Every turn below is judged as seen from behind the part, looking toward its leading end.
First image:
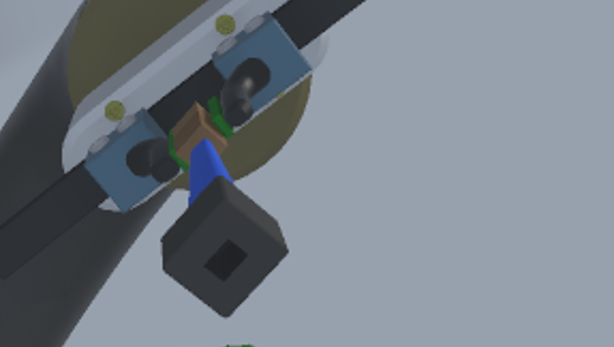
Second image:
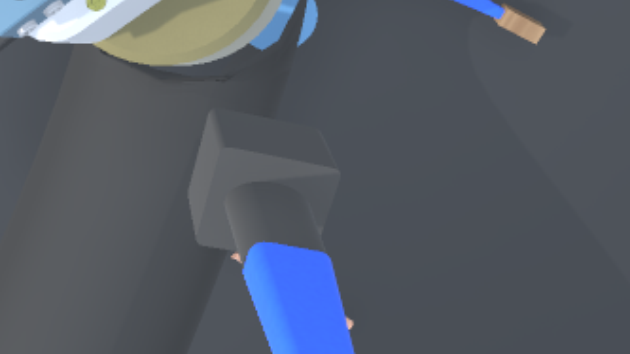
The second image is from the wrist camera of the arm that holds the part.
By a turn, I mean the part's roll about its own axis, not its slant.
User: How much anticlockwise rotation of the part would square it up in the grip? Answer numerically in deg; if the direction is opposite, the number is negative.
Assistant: +11

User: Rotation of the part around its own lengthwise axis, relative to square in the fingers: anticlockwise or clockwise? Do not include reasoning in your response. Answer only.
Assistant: clockwise
